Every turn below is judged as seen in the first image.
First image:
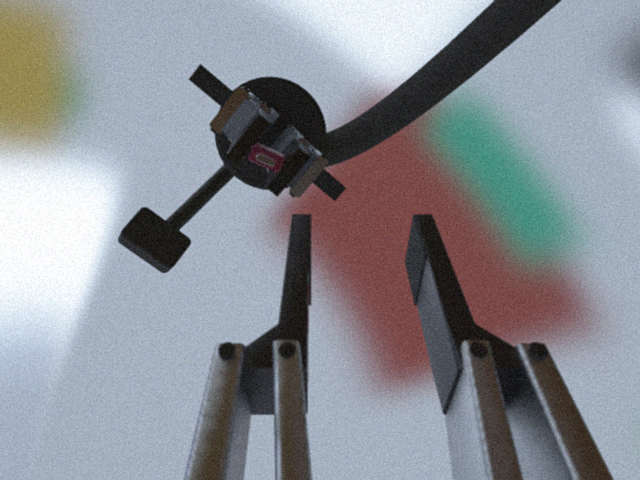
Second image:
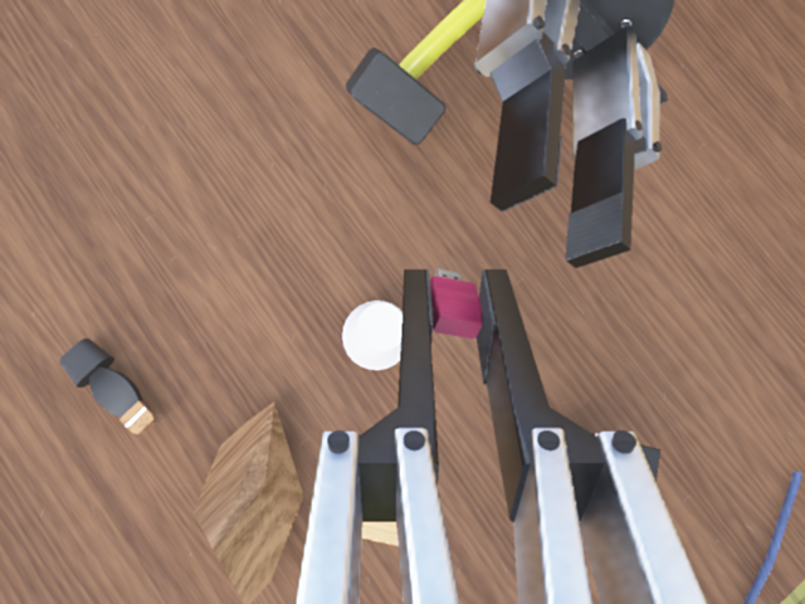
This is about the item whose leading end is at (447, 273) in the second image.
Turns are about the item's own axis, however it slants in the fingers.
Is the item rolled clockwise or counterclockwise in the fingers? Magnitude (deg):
counterclockwise, 15.7°
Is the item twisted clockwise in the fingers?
no
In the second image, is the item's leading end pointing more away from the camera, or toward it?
away
